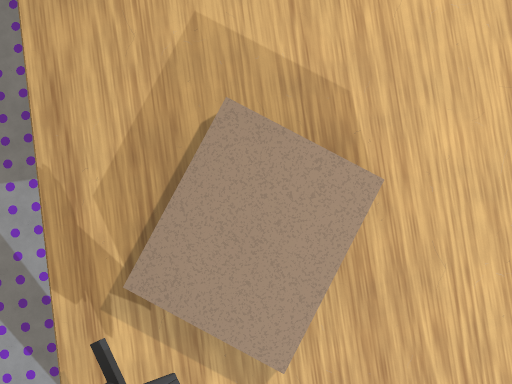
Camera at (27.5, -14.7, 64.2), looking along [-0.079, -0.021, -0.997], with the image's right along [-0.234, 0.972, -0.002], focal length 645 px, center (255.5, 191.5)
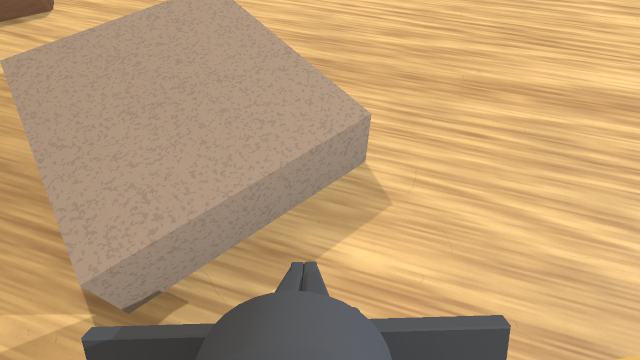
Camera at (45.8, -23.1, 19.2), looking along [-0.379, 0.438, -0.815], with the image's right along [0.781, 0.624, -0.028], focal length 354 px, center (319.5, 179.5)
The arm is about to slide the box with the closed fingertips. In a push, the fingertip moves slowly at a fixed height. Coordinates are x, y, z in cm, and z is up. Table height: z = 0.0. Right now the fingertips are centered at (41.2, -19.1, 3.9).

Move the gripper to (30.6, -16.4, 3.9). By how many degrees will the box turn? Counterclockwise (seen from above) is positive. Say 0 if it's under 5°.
0

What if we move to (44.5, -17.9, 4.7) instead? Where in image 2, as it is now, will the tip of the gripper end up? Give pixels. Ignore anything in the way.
(383, 286)

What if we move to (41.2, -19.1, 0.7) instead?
(308, 292)
